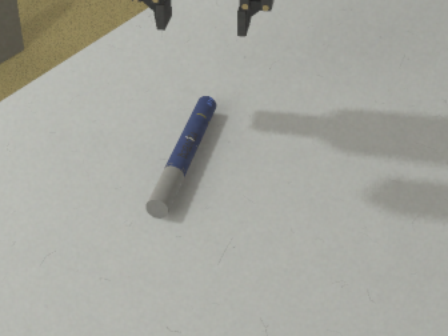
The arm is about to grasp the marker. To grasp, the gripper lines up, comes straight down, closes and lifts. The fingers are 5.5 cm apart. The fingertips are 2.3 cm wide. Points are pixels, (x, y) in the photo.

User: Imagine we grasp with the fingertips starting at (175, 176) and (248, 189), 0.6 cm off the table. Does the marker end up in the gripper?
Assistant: No.
